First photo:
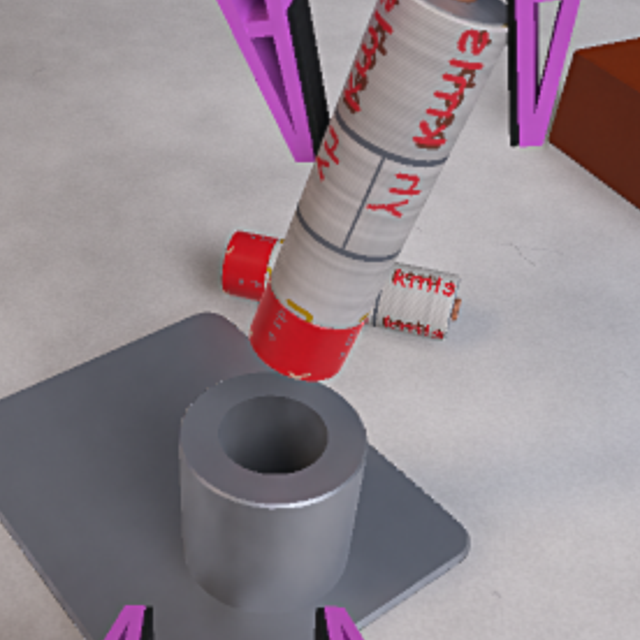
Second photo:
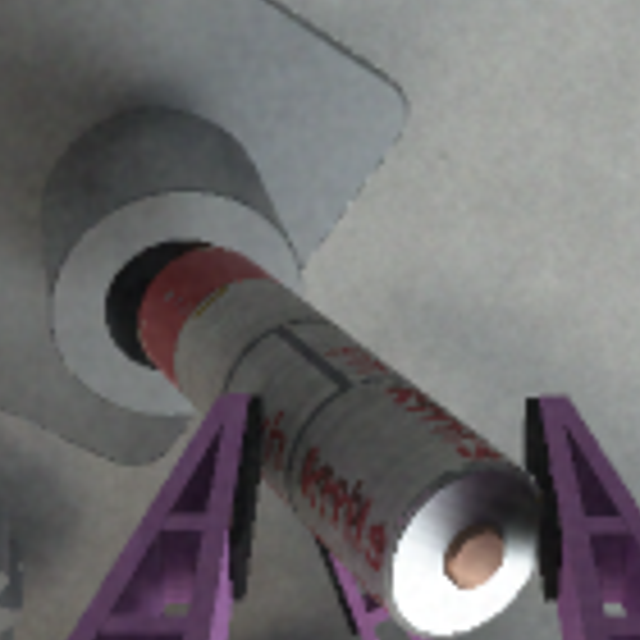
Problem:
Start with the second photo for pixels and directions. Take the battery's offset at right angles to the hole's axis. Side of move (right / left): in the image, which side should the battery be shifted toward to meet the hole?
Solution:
Left

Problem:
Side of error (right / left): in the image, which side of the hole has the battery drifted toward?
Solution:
Right

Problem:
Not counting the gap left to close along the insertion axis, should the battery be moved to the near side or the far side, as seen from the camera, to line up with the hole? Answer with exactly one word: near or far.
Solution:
far

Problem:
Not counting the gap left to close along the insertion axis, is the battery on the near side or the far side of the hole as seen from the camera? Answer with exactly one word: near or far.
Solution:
near

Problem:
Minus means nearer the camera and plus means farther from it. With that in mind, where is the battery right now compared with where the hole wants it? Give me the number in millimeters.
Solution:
-5.2 mm

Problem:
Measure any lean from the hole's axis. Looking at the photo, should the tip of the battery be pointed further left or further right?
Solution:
It should be pointed further right.

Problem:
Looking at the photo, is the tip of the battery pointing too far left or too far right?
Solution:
It's pointing too far left.

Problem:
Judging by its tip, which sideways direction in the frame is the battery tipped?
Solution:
Left
